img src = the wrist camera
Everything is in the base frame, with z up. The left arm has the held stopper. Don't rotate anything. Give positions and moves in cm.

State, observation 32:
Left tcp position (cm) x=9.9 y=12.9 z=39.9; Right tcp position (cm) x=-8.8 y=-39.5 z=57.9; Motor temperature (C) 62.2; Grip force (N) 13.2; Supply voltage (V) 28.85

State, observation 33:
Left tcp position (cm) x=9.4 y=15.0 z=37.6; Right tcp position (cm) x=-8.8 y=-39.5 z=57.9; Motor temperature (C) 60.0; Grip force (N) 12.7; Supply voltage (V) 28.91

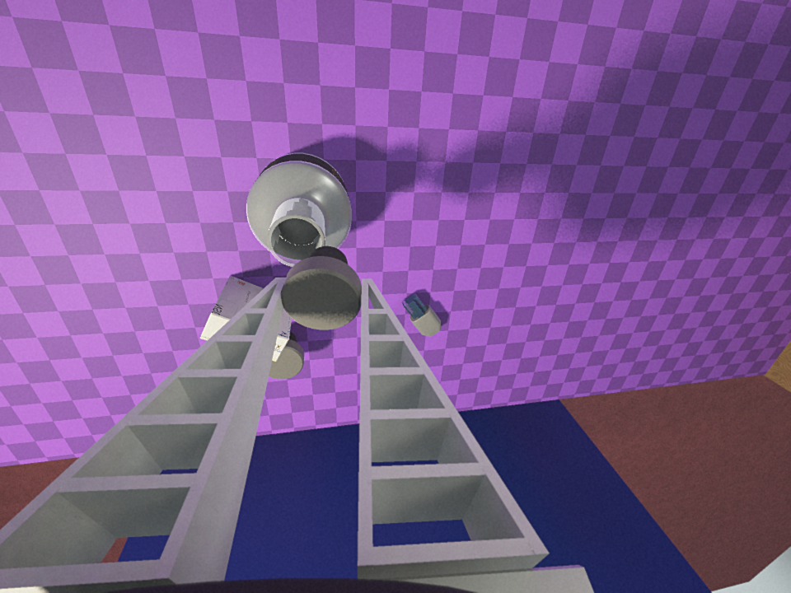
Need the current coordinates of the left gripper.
x=9.4 y=15.0 z=37.6
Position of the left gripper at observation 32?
x=9.9 y=12.9 z=39.9
